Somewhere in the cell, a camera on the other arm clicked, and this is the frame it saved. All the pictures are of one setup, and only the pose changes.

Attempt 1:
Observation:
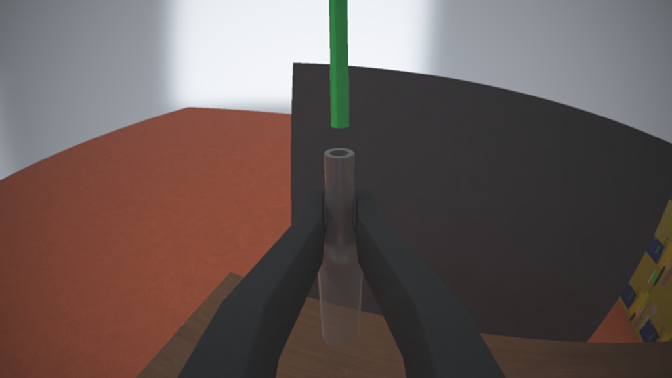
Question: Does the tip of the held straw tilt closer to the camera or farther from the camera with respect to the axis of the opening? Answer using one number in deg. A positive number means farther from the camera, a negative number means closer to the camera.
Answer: 0

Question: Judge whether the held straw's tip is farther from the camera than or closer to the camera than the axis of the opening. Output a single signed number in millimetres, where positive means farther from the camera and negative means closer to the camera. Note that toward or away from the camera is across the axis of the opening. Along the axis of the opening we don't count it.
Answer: -2

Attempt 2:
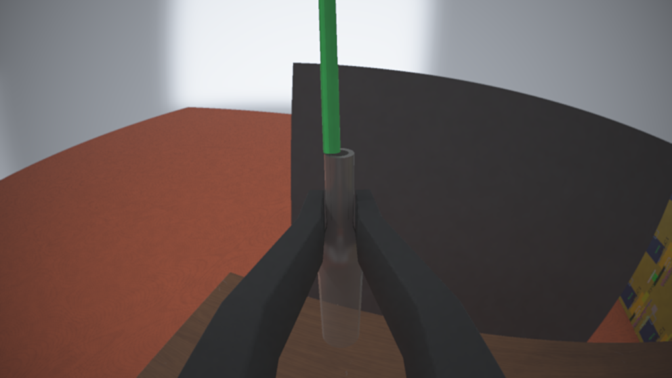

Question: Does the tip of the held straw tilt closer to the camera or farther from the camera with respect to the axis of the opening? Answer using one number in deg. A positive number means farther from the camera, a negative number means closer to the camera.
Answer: -6

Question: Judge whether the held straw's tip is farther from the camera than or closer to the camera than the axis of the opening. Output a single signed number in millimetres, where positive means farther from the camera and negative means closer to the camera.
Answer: 0

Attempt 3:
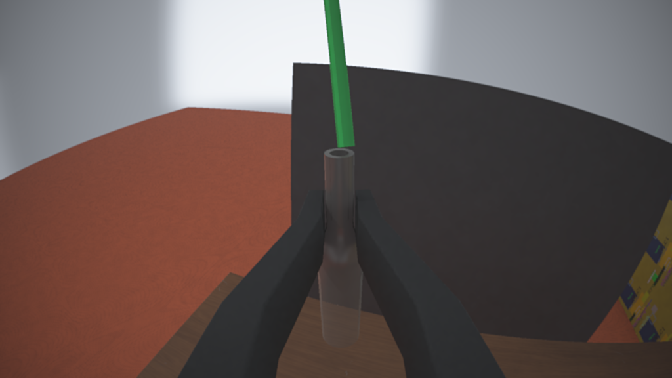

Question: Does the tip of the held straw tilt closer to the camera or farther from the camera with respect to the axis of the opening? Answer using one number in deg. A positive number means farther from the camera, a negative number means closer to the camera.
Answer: -18

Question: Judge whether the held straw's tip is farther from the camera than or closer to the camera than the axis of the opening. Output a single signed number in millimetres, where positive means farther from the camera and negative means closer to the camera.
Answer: 0

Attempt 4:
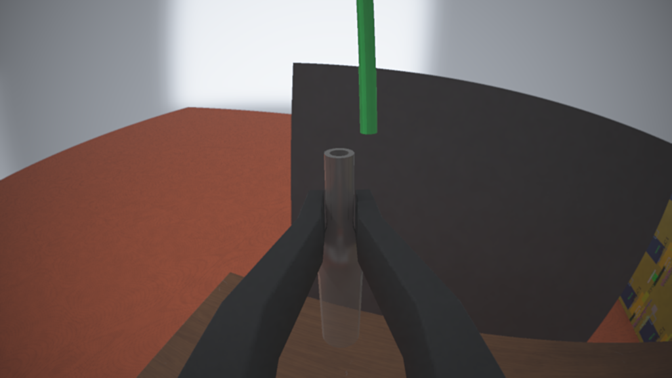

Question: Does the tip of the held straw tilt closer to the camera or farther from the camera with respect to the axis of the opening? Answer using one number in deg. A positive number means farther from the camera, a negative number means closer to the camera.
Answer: -2

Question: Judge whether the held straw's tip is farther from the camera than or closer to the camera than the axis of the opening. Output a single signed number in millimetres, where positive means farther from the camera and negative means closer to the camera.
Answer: 4

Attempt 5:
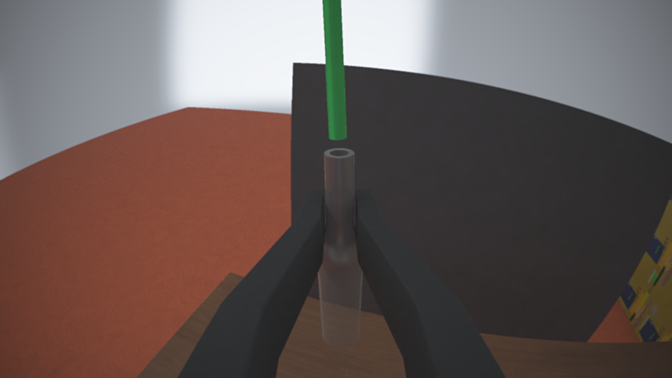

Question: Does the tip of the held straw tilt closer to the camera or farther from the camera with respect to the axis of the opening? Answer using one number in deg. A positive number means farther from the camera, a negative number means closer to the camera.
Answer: 1

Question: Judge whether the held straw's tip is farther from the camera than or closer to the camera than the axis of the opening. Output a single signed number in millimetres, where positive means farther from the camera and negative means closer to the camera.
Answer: -2

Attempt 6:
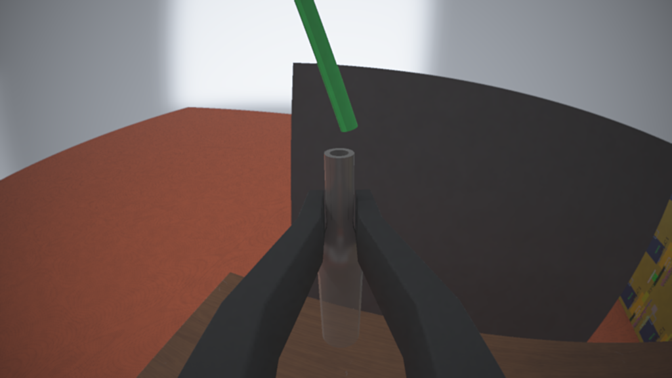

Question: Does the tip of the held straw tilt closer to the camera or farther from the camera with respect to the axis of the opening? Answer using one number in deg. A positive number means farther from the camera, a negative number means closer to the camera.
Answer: 3

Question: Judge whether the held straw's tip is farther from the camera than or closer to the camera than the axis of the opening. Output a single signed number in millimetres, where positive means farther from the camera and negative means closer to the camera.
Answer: -2
